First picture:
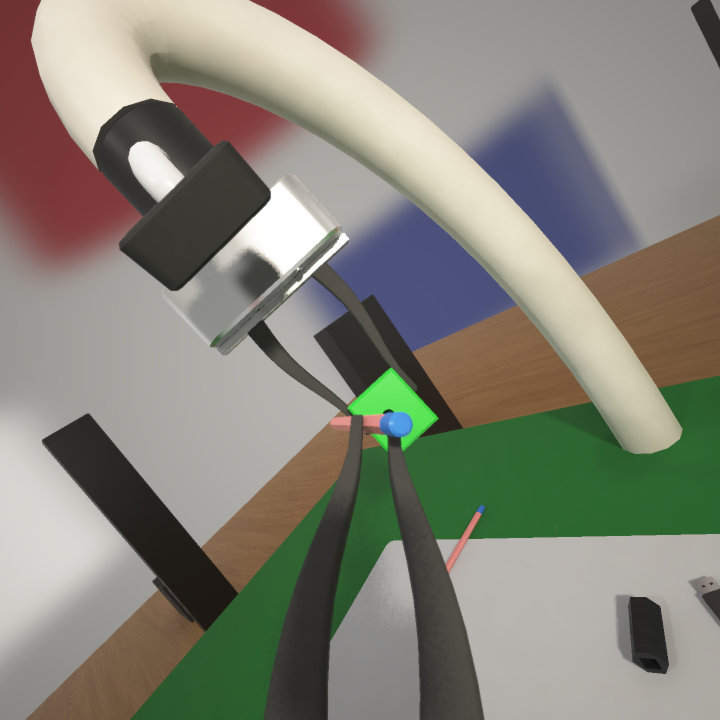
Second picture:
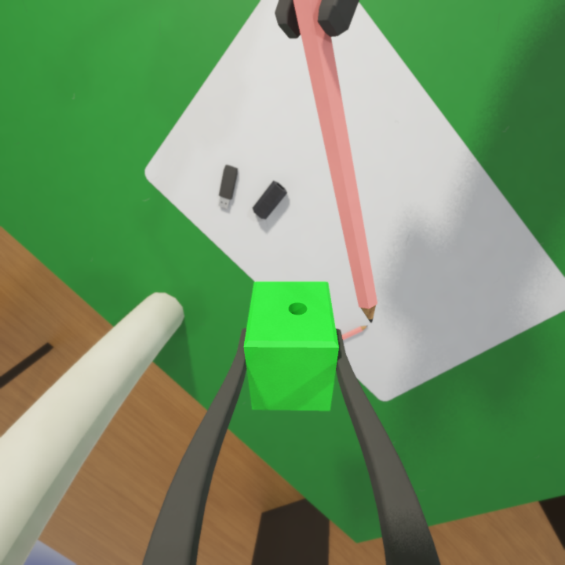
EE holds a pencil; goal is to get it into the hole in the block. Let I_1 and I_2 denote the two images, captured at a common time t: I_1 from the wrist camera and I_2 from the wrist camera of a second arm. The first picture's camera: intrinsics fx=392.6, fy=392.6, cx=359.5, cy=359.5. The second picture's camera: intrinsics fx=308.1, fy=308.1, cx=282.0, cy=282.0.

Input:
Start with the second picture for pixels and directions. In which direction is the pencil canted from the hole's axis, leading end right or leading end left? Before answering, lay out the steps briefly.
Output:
Leading end at x=371, y=322
50 mm back along its center line: x=345, y=191
If it were straight, that would be at x=400, y=189
The difference has a component of 52.7 px left
At about 3.65 px/mm, that's 52.7 / 3.65 = 14.4 mm
Its tail end leans asin(14.4 / 50) = 17° that way, so its leading end points right
Final answer: Right
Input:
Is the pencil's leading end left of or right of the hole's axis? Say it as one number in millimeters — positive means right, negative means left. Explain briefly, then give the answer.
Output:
Leading end at x=371, y=322, hole at x=297, y=308
Gap along the axis ≈ 11.3 mm
Pushed straight in, it lands at x=366, y=343
Its miss has a component of 72.0 px right
Scale that way ≈ 2.42 px/mm
Offset = 72.0 / 2.42 = 29.8 mm
Final answer: 29.8
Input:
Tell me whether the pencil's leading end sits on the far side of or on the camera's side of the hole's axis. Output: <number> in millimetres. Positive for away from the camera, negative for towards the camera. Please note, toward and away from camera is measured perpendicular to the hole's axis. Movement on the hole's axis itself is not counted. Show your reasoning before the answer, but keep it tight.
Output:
Leading end at x=371, y=322, hole at x=297, y=308
Gap along the axis ≈ 11.3 mm
Pushed straight in, it lands at x=366, y=343
Its miss has a component of 25.5 px towards the camera
Scale that way ≈ 1.67 px/mm
Offset = 25.5 / 1.67 = 15.3 mm
Final answer: -15.3
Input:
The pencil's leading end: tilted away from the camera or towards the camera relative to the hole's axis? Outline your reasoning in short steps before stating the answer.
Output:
If it were straight, the pencil would be seen about 48° from end-on
It's seen about 50° from end-on
Its tail end leans 50 - 48 = 2° away from the camera, so its leading end points towards the camera
Final answer: Towards
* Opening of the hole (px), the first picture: x=388, y=416
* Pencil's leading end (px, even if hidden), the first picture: x=333, y=423
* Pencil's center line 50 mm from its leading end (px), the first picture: x=351, y=423
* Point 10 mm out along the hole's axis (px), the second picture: x=298, y=291
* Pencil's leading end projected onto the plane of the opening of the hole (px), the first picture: x=335, y=421
